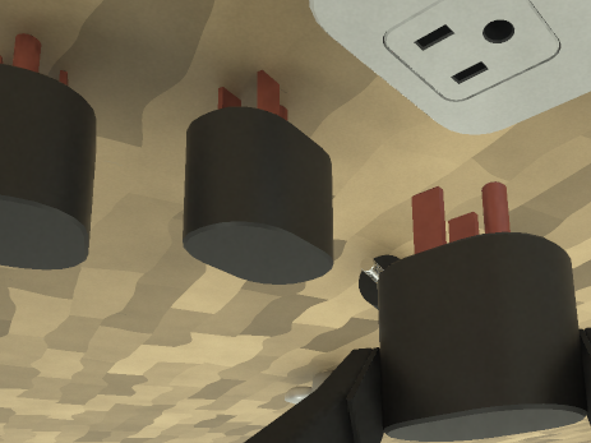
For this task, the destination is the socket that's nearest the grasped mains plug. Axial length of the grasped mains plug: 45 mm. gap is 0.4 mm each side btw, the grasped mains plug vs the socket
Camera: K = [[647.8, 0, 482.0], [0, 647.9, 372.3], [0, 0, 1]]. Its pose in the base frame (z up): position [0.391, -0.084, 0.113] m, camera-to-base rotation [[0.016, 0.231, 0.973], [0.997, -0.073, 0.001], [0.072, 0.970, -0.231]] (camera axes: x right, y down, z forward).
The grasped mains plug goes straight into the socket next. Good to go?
No. Shift the grasped mains plug 3.5 mm right and 3.5 mm toward the camera. Then guide it straight in.

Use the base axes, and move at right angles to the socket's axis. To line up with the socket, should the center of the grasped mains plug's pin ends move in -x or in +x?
-x

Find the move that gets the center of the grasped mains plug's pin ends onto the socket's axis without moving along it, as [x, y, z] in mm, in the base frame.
[-3.6, 3.4, 0.0]

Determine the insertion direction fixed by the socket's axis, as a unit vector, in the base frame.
[0.00, 0.00, -1.00]

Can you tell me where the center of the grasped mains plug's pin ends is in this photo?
(467, 196)

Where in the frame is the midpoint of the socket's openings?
(473, 45)

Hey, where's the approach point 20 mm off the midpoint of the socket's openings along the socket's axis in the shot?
(480, 133)

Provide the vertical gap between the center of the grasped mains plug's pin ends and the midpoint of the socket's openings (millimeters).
31.1 mm

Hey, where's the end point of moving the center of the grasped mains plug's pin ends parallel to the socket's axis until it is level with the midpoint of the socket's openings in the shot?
(457, 58)

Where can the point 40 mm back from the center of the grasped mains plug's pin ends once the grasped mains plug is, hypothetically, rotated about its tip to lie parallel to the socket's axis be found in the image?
(482, 397)
